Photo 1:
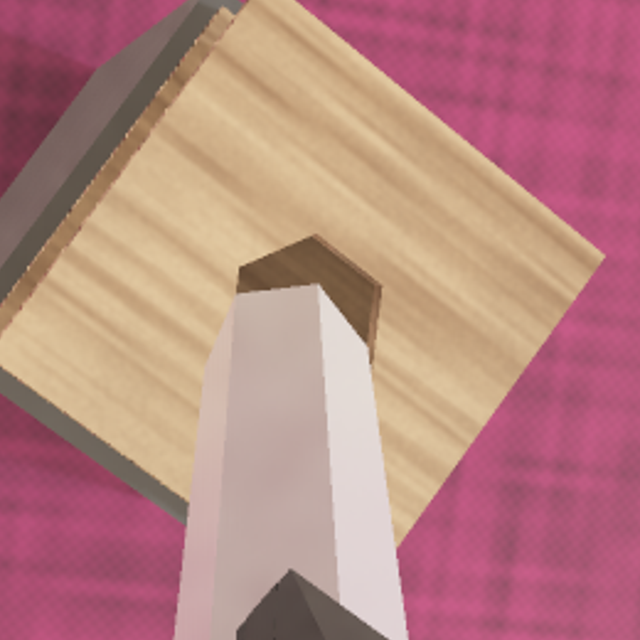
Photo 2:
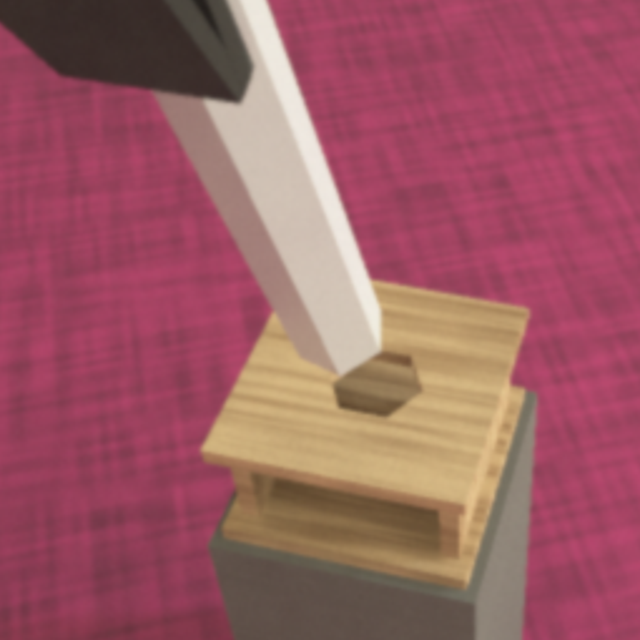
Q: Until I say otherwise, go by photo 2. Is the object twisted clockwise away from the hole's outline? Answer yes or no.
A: Yes
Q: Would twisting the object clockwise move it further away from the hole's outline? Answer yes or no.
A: Yes
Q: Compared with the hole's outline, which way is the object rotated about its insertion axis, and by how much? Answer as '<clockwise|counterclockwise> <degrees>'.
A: clockwise 14
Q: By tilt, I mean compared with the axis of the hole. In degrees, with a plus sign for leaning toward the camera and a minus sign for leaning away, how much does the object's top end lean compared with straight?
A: +18°
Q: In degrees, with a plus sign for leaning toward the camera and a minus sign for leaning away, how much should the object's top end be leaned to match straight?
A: -18°
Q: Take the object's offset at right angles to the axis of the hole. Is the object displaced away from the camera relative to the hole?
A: No
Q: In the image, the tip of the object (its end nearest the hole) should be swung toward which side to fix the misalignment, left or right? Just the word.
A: left
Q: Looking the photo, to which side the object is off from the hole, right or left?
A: Left
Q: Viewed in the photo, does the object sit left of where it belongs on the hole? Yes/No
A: Yes
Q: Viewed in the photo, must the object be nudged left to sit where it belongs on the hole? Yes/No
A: No
